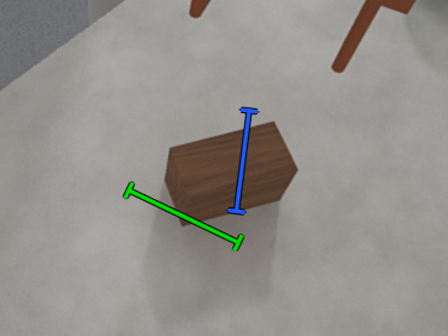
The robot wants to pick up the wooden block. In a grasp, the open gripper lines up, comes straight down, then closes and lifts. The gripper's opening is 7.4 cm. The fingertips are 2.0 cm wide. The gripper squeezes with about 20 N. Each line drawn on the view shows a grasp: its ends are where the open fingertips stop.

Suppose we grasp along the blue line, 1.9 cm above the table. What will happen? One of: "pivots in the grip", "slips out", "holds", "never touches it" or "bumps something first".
holds
